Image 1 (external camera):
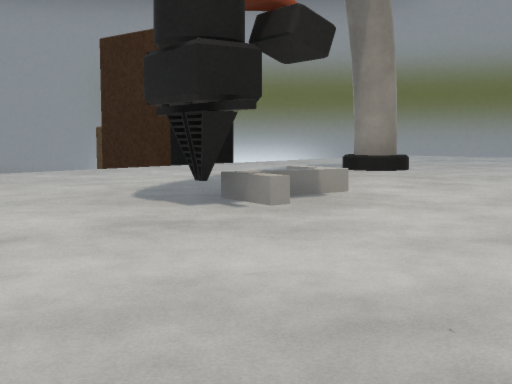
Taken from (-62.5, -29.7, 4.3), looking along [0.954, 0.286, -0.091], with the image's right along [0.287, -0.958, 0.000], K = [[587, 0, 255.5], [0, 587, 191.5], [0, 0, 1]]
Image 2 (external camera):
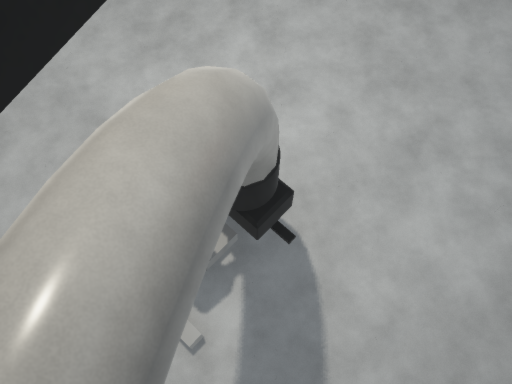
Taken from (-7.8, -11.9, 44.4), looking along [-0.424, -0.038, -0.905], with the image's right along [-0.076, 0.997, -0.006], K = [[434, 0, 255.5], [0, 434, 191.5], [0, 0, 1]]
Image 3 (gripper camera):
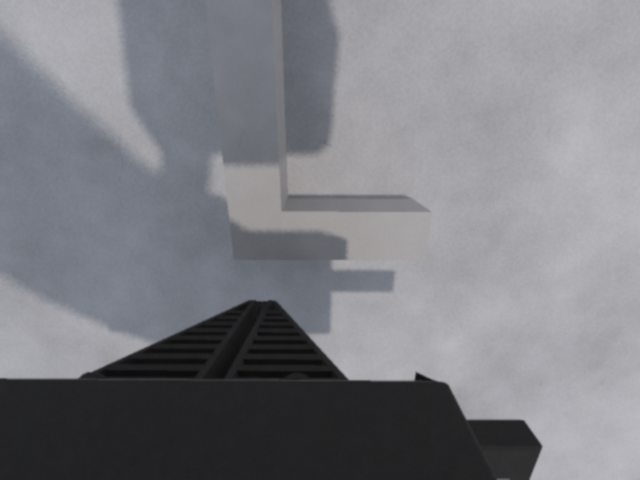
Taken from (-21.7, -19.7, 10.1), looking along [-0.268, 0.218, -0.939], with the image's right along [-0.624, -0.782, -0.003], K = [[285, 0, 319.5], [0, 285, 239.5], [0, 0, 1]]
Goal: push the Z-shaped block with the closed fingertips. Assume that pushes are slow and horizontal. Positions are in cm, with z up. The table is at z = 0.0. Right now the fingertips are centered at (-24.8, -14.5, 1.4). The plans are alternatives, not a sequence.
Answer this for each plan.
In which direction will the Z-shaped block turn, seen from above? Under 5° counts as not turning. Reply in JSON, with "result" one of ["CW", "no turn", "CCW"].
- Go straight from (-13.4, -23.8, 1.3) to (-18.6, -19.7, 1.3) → {"result": "no turn"}
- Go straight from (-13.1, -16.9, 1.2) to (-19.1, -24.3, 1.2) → {"result": "CW"}
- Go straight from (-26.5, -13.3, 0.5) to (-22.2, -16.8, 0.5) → {"result": "no turn"}
